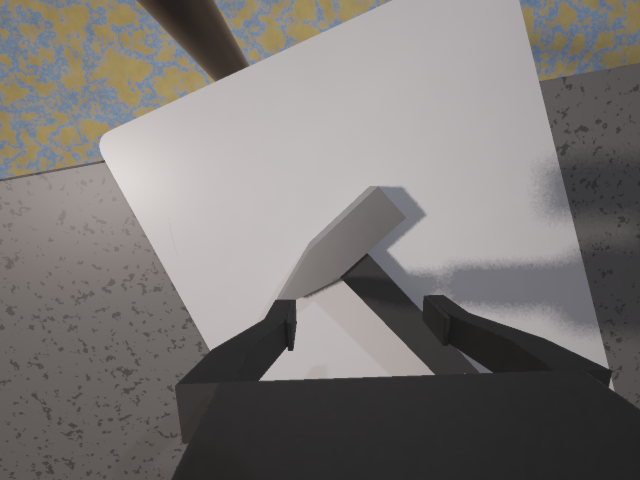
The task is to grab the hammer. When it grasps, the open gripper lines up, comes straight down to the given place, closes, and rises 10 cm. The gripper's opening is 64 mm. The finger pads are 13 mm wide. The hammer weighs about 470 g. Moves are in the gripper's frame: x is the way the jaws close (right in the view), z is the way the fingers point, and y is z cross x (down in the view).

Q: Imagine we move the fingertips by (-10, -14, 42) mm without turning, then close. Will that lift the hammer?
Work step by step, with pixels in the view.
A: Open fingertips: (283, 263) and (383, 260)
Their height above the table: 22 mm
Way in: clear.
The fingers overlap it by 4 mm from their tips.
Width at the pads: 44 mm
Once gripped, the pads press on it about 10° from head-on.
Weight: about 470 g
Center of mass: (350, 254), 16 mm horizontally from the middle of where it's gripped
The pads can hold that.
Answer: Yes.

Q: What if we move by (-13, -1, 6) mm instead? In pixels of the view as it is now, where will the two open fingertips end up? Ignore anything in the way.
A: (271, 304) and (393, 301)

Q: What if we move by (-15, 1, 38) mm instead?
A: (275, 287) and (376, 284)

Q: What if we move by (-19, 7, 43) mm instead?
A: (271, 293) and (368, 290)

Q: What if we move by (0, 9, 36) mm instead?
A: (300, 299) and (400, 296)

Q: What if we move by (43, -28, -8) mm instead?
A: (385, 259) and (522, 255)

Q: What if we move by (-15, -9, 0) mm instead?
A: (265, 294) and (393, 291)

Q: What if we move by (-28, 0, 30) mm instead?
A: (253, 291) and (358, 288)
